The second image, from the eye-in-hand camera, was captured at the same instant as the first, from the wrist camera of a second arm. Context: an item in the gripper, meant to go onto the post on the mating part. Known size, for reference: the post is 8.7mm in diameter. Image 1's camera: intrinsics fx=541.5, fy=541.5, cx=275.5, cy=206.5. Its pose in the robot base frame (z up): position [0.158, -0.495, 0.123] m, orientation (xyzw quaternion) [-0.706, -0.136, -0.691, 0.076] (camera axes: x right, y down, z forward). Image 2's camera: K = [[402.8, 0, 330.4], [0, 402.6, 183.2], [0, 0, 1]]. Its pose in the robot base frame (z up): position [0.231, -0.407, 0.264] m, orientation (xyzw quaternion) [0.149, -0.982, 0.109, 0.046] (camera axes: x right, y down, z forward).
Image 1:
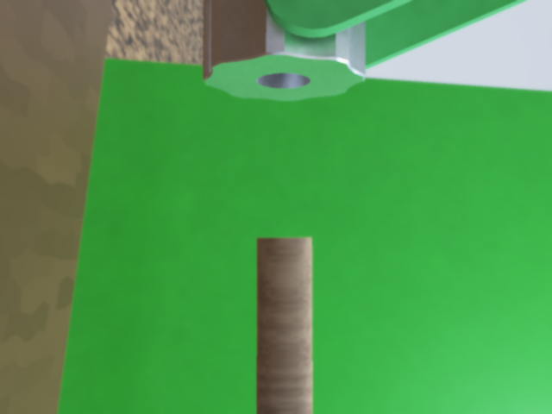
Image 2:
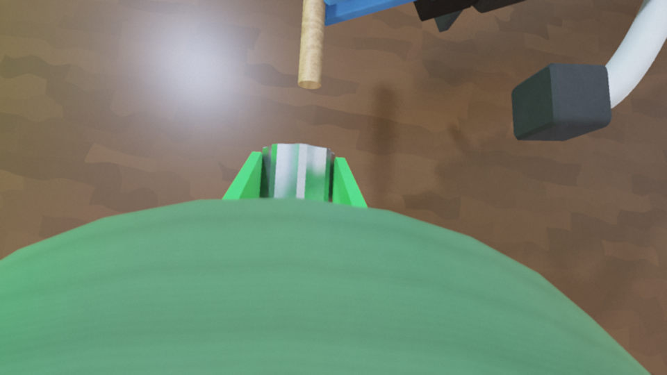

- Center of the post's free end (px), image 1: [284, 237]
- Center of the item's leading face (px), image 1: [283, 81]
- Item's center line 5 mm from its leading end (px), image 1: [283, 51]
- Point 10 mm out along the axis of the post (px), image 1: [284, 174]
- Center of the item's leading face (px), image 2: [299, 151]
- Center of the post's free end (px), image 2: [309, 84]
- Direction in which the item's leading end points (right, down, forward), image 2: [0.05, -0.99, 0.13]
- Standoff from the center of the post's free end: 25.8 mm
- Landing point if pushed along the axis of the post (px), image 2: [303, 84]
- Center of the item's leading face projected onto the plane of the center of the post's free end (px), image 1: [283, 237]

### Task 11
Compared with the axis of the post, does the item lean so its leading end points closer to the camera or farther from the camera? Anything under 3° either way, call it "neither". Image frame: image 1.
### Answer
neither

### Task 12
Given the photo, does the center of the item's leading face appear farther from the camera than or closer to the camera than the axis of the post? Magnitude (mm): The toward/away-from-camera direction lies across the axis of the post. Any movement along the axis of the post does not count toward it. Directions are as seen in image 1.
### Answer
2.3 mm farther

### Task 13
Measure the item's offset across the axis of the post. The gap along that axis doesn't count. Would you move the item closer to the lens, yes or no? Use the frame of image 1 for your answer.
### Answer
Yes

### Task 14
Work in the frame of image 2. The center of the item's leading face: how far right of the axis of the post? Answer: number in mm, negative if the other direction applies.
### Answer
-2.3

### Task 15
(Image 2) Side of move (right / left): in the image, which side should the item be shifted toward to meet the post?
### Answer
Right
